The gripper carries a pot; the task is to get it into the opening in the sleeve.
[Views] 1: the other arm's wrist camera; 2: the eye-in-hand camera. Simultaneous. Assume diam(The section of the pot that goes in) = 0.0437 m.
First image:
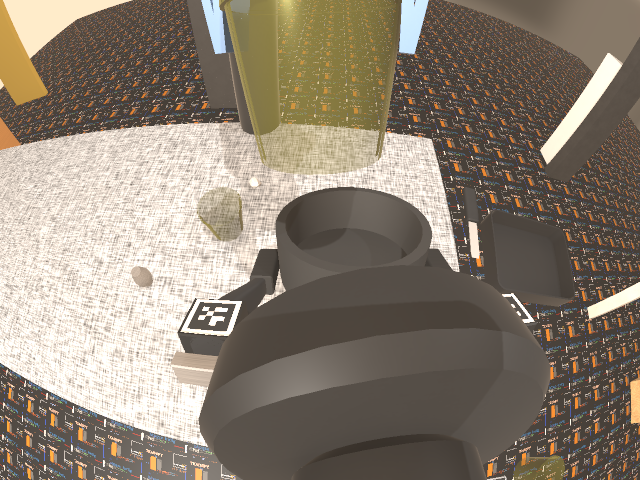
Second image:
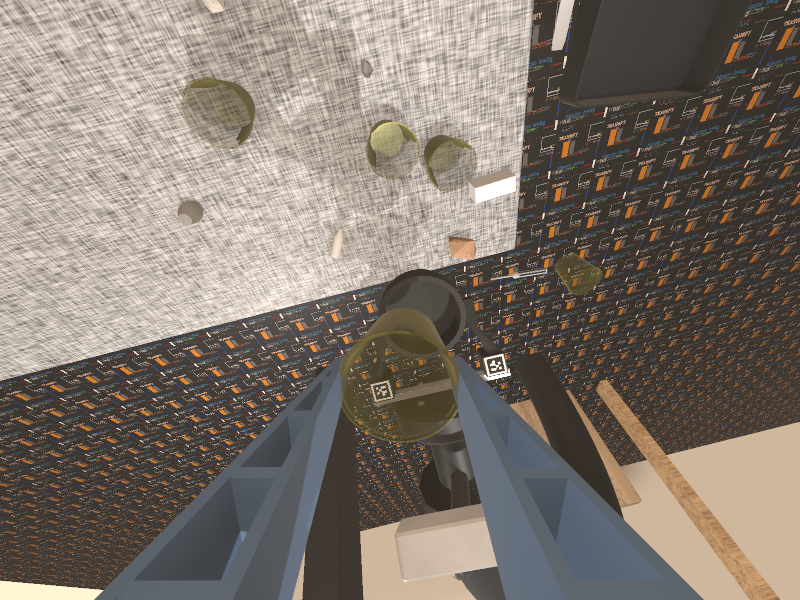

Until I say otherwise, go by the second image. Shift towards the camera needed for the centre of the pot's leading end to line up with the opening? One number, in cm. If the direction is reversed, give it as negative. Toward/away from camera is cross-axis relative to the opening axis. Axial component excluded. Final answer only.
0.23
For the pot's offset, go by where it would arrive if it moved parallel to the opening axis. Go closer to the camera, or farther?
Closer.
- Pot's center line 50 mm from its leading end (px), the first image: (314, 12)
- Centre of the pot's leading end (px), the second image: (403, 339)
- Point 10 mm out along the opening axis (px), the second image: (422, 323)
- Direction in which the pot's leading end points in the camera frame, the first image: [0.04, 0.81, 0.58]
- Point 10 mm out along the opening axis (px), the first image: (356, 199)
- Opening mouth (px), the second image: (422, 318)
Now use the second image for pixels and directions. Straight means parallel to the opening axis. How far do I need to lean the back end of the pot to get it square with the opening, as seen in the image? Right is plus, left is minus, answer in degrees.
2°
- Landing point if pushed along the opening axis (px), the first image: (320, 220)
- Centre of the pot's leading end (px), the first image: (320, 151)
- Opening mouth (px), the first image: (354, 221)
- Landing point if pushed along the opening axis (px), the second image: (403, 323)
